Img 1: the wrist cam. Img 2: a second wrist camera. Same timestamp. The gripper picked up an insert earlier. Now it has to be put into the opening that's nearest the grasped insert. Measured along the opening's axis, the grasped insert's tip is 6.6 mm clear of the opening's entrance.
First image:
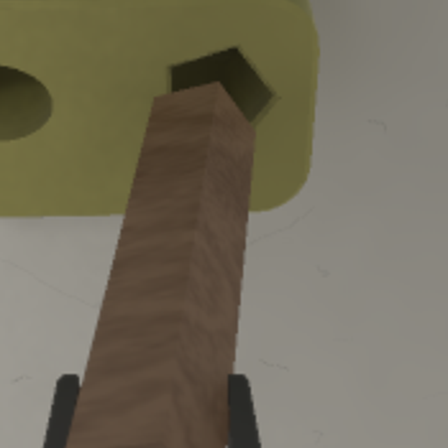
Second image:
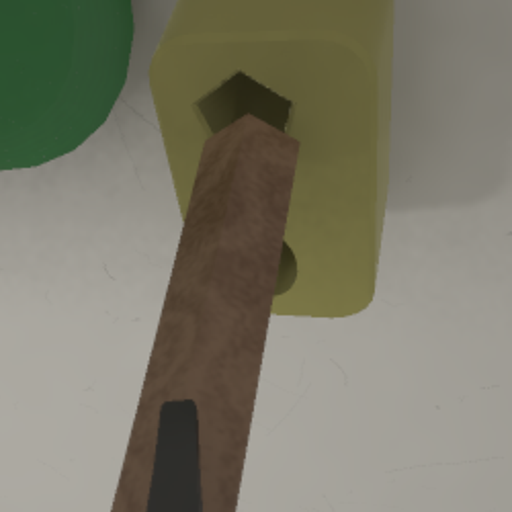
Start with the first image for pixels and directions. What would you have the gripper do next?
Swing the insert's back end 6° to the right, pivoting on its leading end. Move the insert 3.7 mm to the right and 2.6 mm toward the viewer. Then push it straight in.
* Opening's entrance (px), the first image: [217, 99]
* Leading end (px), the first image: [199, 128]
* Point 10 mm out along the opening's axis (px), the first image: [218, 124]
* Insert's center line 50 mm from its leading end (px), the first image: [170, 295]
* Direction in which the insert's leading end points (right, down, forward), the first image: [0.11, -0.67, 0.74]
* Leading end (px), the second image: [253, 153]
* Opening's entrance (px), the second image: [244, 120]
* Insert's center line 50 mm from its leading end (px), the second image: [212, 346]
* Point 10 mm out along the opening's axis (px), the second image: [236, 149]
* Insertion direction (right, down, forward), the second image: [0.22, -0.81, 0.55]
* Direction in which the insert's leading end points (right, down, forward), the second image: [0.18, -0.87, 0.47]
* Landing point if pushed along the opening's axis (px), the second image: [258, 134]
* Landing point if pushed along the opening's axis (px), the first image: [199, 112]
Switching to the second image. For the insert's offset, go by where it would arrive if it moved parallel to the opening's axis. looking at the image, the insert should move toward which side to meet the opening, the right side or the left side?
the left side
